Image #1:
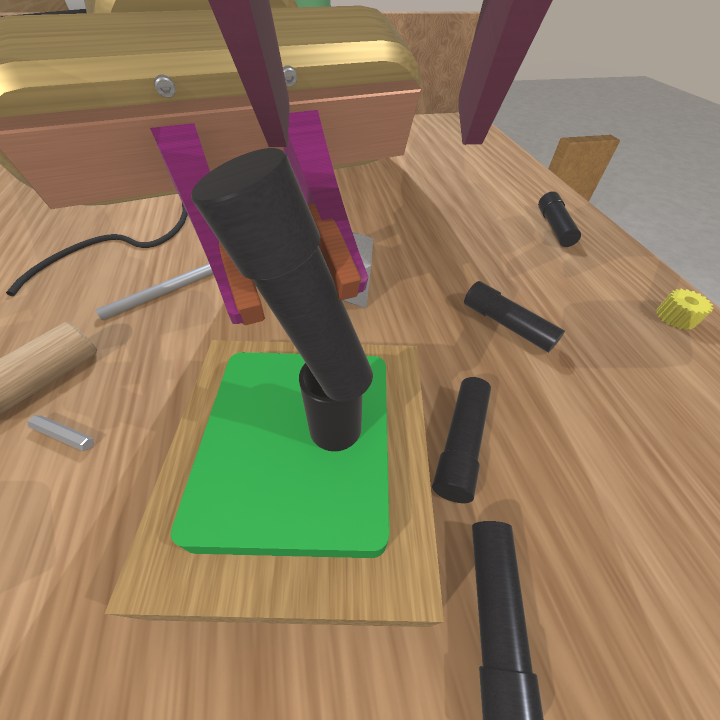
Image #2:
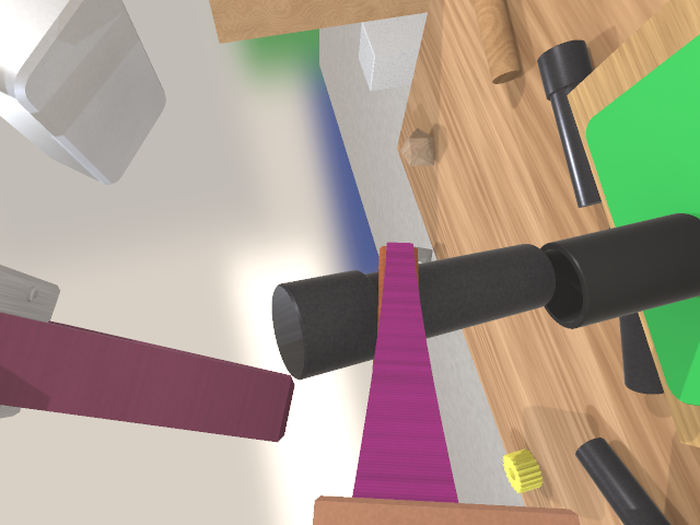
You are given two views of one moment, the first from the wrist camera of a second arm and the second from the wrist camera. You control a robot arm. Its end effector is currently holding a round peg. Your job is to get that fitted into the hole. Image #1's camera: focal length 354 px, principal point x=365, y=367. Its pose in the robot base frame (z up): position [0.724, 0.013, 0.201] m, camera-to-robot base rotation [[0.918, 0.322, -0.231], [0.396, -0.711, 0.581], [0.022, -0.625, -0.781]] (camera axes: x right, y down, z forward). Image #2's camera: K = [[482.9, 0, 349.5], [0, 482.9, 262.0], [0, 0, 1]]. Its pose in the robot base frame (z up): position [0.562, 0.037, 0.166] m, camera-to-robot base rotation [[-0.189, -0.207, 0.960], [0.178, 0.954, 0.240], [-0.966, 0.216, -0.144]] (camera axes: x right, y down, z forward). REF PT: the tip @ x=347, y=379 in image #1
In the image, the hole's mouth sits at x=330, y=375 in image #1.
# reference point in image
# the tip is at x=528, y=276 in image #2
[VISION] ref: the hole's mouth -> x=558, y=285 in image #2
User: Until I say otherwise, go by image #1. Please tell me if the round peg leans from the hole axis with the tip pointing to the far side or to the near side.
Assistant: near side
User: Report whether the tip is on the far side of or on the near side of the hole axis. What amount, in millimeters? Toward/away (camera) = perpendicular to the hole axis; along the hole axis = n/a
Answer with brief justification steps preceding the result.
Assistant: Image #1: tip at x=347, y=379, hole at x=330, y=375
Image #2: tip at x=528, y=276, hole at x=558, y=285
Let g be the gap along the axis, d the offset away from image #1's camera, and s the offset to the right in image #1
s ≈ 6.3 mm
In image #1 it looks -2.1 mm out along the axis: 0.61 g + 0.79 d - 0.03 s = -2.1
In image #2 it looks 7.0 mm out along the axis: 0.86 g - 0.05 d + 0.5 s = 7.0
Solving: g = 4.1 mm, d = -5.6 mm
Answer: near side, 5.6 mm
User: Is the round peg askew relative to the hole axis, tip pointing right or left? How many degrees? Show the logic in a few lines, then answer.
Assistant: Tip at x=347, y=379
50 mm back along its center line: x=289, y=270
If it were straight, that would be at x=344, y=265
The difference has a component of 55.8 px left
At about 3.8 px/mm, that's 55.8 / 3.8 = 14.7 mm
Its back end leans asin(14.7 / 50) = 17° that way, so its tip points right
Answer: right, 17°
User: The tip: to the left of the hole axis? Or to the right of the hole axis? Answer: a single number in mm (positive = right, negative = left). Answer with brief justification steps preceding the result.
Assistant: Tip at x=347, y=379, hole at x=330, y=375
Gap along the axis ≈ 4.1 mm
Pushed straight in, it lands at x=347, y=385
Its miss has a component of 16.3 px right
Scale that way ≈ 2.6 px/mm
Offset = 16.3 / 2.6 = 6.3 mm
Answer: +6.3
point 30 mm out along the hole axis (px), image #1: x=326, y=318
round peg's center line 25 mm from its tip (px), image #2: x=461, y=291
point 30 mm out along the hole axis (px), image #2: x=459, y=310
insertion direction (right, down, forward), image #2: [0.97, -0.22, 0.14]
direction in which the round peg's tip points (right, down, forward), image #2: [0.89, -0.16, 0.43]
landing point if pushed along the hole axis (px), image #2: x=541, y=273
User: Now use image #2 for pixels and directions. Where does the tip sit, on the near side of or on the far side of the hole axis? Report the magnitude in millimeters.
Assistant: far side, 6.9 mm
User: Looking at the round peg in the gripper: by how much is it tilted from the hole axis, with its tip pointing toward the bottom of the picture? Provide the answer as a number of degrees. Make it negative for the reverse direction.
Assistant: 0
